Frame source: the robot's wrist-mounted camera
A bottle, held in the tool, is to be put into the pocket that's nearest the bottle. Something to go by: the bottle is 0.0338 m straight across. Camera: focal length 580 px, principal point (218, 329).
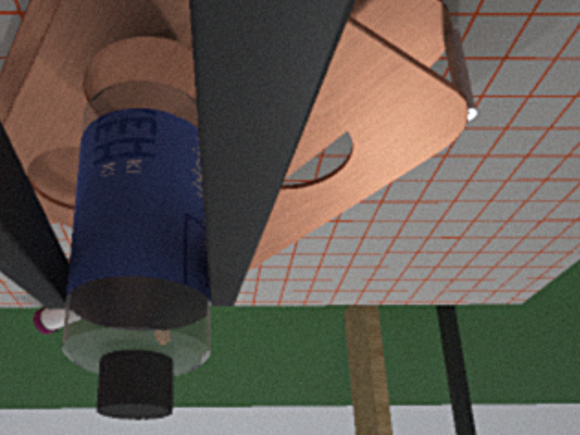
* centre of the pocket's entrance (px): (154, 93)
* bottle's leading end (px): (147, 121)
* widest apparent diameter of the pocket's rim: 141 px
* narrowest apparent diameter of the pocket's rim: 101 px
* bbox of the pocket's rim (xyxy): [83, 36, 223, 139]
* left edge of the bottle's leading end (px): (91, 117)
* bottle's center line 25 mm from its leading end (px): (143, 201)
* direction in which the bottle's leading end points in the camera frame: [-0.01, -0.94, 0.35]
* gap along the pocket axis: 8.6 mm
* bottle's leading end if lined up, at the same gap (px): (153, 119)
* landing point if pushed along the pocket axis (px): (148, 96)
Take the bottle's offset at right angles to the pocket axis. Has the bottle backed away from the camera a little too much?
Yes
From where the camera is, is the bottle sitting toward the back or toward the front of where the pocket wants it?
back
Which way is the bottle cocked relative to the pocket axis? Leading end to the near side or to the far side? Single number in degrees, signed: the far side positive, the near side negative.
0
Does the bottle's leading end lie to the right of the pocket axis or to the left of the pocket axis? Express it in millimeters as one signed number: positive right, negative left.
-1.6
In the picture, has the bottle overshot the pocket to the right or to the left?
It has overshot to the left.
